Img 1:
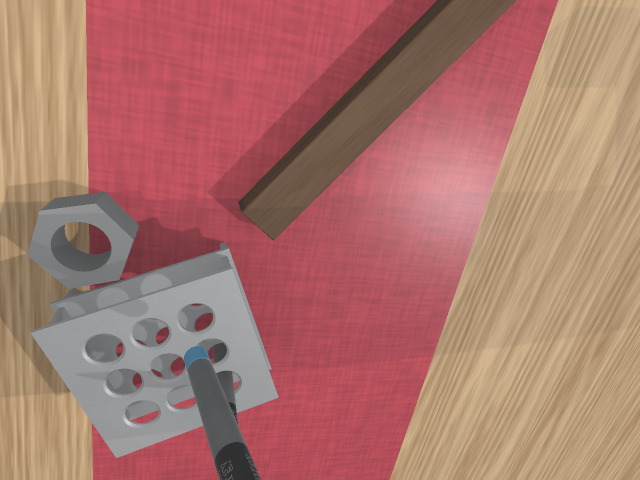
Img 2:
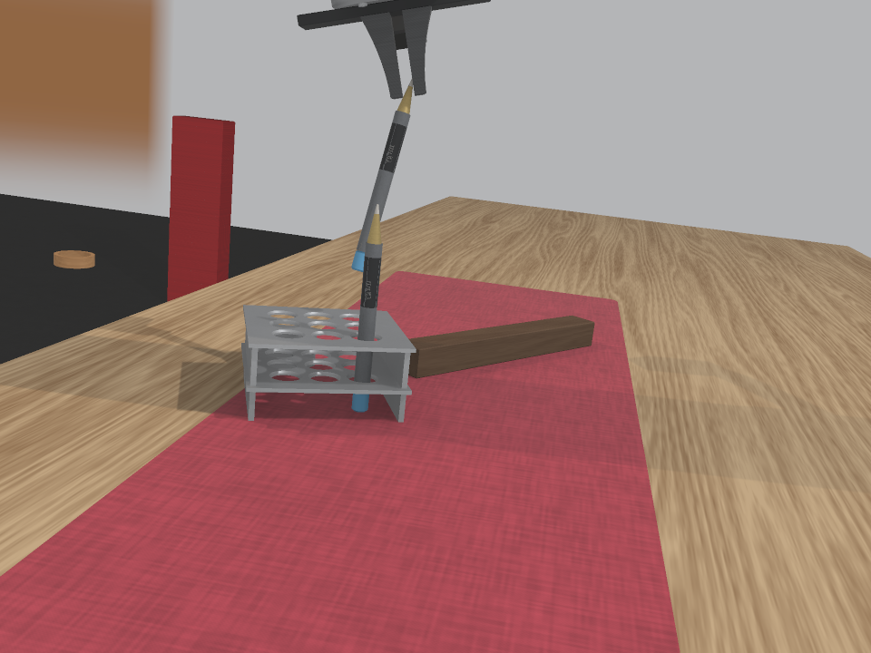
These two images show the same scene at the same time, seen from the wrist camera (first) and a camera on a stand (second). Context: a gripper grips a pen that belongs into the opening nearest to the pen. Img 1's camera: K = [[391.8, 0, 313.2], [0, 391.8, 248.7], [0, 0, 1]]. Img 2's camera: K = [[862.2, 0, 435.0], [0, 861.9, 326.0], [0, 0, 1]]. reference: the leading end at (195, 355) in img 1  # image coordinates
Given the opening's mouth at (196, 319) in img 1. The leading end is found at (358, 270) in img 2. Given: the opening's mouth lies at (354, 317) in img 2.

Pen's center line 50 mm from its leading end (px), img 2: (381, 187)
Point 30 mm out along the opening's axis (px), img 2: (358, 267)
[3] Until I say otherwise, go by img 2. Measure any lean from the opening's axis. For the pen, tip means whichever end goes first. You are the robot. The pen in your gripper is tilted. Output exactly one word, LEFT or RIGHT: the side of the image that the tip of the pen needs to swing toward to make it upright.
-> RIGHT
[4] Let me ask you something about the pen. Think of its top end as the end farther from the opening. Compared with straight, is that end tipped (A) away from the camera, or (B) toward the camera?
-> A
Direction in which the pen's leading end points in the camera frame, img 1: [-0.43, -0.21, 0.88]
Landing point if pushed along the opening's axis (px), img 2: (354, 317)
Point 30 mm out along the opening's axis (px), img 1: (195, 360)
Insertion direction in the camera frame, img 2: [-0.10, 0.96, 0.24]
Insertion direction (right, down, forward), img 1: [-0.26, -0.39, 0.89]
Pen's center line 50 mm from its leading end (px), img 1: (223, 434)
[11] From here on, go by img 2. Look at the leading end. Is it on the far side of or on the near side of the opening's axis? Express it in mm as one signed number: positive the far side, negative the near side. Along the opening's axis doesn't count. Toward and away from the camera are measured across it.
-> 0.8
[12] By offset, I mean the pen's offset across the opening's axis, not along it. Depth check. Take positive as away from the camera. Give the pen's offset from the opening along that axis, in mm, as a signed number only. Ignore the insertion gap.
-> +0.8
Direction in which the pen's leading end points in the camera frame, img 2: [-0.28, 0.96, 0.08]
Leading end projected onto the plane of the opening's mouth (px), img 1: (195, 317)
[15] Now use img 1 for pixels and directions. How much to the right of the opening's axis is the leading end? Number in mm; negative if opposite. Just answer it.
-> 0.0
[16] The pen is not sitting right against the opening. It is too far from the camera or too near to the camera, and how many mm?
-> Too near to the camera, by 0.8 mm.
